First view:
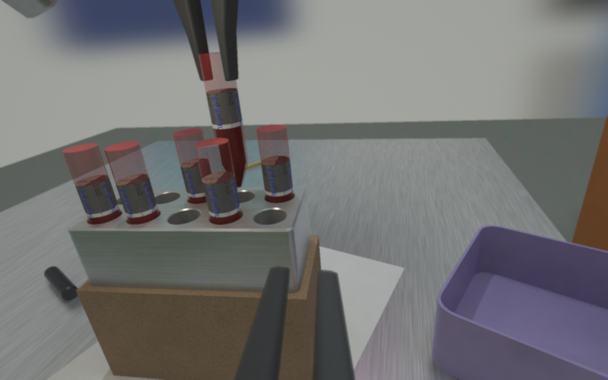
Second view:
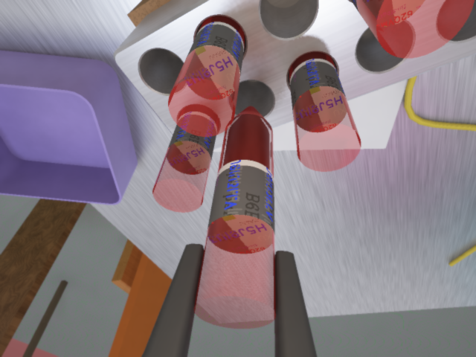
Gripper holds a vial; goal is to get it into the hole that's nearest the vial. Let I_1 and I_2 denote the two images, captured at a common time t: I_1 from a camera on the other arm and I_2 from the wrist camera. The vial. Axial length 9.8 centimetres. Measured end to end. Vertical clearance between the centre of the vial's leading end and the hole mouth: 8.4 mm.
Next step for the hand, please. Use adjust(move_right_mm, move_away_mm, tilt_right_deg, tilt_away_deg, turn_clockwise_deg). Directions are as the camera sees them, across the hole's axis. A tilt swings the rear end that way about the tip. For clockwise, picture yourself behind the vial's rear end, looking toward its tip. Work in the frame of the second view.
adjust(-0.1, 0.1, 0, 0, 0)
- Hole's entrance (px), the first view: [240, 196]
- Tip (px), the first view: [238, 186]
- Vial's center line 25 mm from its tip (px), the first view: [233, 156]
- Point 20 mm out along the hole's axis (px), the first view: [236, 173]
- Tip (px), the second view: [250, 110]
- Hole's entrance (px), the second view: [251, 101]
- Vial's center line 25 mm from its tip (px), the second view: [248, 142]
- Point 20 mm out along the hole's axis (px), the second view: [249, 124]
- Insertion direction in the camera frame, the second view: [0.07, -0.71, 0.71]
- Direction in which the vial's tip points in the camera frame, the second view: [0.07, -0.70, 0.71]
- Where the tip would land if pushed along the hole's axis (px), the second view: [251, 101]
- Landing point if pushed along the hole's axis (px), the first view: [240, 196]
